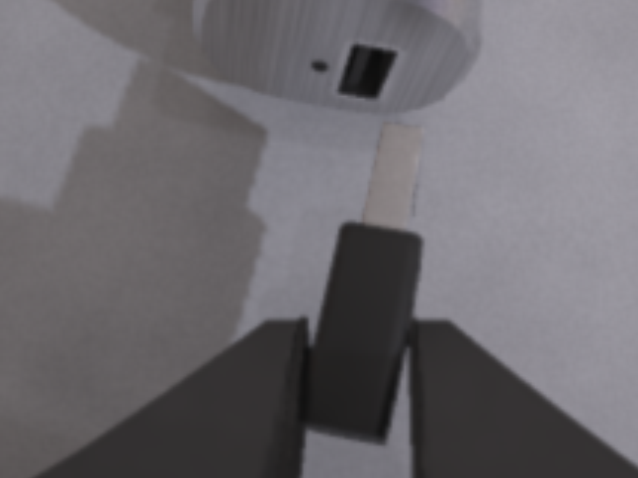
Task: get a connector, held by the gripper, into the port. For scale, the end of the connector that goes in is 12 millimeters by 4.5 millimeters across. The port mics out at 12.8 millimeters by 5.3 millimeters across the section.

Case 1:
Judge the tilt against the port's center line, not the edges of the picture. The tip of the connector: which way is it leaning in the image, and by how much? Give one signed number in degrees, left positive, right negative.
-6°
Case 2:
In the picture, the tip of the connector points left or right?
right
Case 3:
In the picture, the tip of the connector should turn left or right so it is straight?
left
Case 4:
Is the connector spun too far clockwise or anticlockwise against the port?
anticlockwise
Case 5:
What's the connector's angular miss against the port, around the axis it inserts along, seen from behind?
12 degrees counterclockwise
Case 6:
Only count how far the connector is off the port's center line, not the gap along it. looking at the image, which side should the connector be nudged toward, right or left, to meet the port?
left
